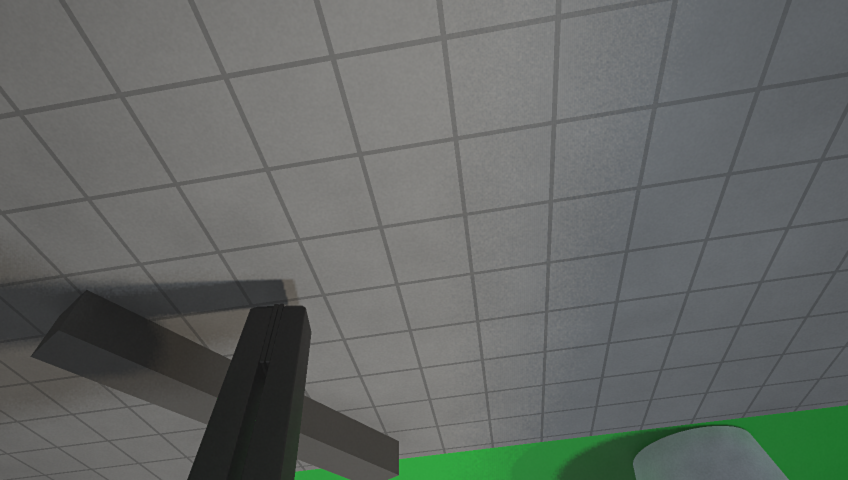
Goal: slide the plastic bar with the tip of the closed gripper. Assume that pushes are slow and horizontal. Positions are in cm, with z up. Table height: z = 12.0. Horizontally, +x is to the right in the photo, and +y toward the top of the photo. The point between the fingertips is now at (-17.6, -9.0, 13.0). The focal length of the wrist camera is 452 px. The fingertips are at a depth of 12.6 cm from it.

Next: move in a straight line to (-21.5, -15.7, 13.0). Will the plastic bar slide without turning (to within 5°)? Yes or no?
No
